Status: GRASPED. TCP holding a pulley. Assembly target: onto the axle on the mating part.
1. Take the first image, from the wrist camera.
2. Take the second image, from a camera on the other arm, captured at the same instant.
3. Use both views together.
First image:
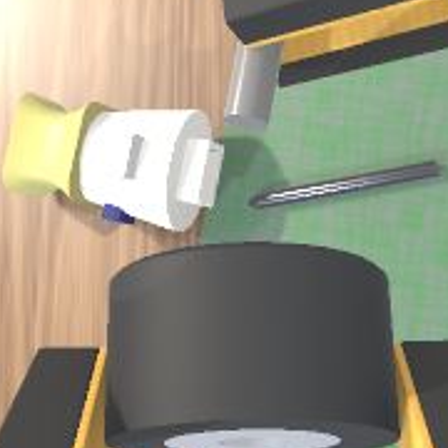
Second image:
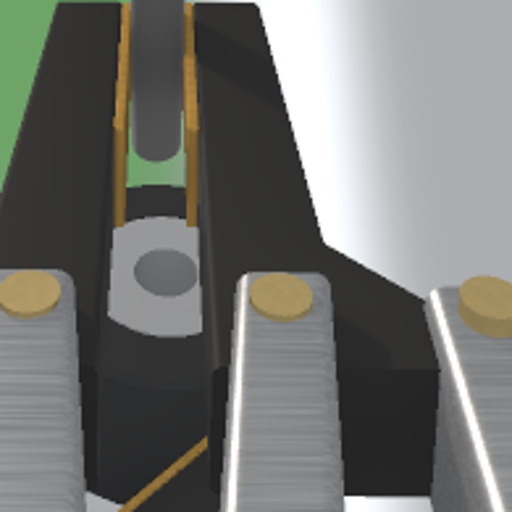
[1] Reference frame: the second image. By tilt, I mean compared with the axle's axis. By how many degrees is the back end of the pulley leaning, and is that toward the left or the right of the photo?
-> 2°, toward the left.
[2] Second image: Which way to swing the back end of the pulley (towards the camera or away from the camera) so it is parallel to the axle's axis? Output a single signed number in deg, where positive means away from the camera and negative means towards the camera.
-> 13
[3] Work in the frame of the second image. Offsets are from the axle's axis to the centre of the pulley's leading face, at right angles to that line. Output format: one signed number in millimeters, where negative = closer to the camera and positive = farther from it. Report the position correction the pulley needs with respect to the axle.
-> 3.5
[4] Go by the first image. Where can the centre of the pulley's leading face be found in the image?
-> (248, 281)
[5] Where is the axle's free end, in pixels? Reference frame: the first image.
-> (246, 122)
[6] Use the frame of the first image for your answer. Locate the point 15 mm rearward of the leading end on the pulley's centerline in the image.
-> (251, 405)
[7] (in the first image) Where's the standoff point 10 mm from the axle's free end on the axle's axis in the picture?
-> (232, 196)
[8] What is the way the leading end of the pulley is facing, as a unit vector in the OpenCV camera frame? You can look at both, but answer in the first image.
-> [-0.01, -0.90, 0.43]
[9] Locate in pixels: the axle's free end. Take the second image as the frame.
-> (156, 141)
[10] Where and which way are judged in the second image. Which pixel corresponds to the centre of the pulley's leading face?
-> (166, 272)
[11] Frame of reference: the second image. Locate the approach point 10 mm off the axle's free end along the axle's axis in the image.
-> (155, 195)
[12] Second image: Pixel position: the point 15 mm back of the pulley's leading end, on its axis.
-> (160, 364)
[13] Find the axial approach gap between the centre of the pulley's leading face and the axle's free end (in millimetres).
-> 20.1 mm
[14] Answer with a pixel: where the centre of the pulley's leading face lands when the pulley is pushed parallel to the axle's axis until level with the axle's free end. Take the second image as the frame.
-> (167, 166)
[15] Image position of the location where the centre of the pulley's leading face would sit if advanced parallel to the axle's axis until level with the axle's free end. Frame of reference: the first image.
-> (275, 127)
